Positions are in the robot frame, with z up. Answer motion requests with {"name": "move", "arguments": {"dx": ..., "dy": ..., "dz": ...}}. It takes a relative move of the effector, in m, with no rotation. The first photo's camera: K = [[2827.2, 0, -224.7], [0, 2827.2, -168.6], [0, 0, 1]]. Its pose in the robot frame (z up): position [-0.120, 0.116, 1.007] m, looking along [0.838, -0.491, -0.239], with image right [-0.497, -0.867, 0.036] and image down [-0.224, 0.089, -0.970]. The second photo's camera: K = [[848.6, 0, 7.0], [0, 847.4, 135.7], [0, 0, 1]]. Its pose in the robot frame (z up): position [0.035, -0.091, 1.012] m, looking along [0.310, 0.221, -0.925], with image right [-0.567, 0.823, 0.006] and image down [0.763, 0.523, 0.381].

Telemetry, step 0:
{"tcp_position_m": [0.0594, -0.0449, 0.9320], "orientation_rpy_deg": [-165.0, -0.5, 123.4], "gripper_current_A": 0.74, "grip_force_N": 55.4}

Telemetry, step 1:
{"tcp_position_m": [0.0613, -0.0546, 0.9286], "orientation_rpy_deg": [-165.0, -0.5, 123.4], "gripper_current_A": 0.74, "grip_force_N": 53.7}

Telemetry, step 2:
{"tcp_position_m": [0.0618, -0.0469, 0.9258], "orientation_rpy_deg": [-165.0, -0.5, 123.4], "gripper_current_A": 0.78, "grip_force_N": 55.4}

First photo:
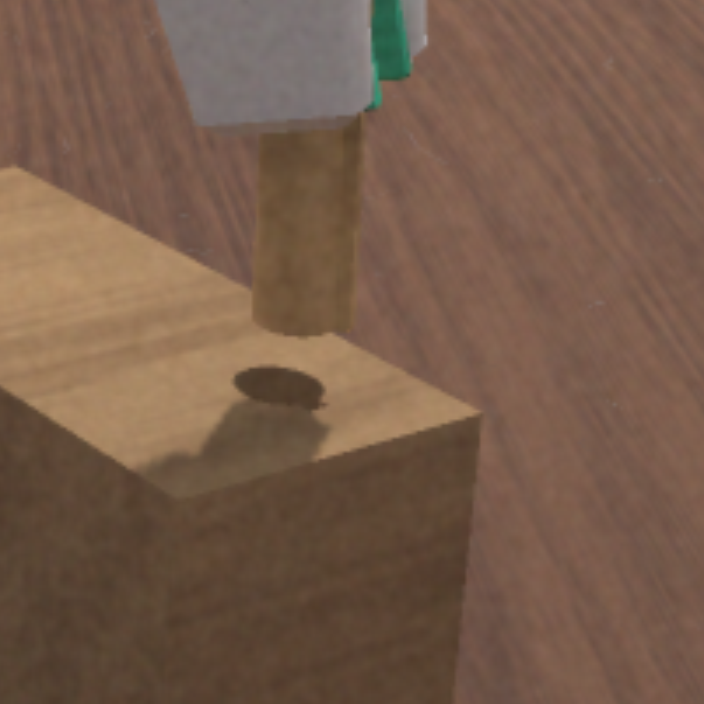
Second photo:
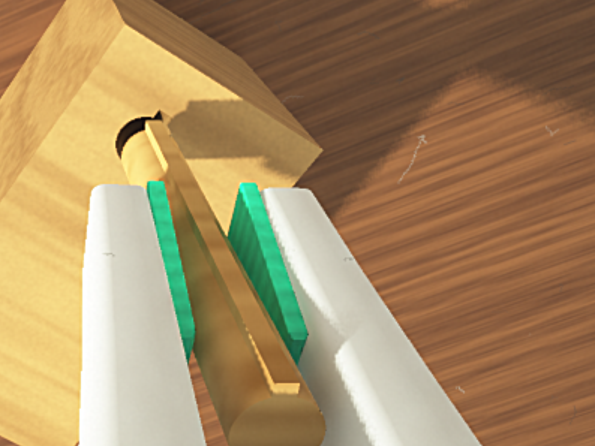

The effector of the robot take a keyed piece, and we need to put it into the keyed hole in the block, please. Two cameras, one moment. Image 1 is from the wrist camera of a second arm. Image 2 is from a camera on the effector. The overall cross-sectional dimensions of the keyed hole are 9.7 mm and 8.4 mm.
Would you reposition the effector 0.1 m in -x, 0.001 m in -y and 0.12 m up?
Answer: {"name": "move", "arguments": {"dx": -0.1000, "dy": -0.0010, "dz": 0.1200}}
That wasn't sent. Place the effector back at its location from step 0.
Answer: {"name": "move", "arguments": {"dx": -0.0024, "dy": 0.0020, "dz": 0.0062}}
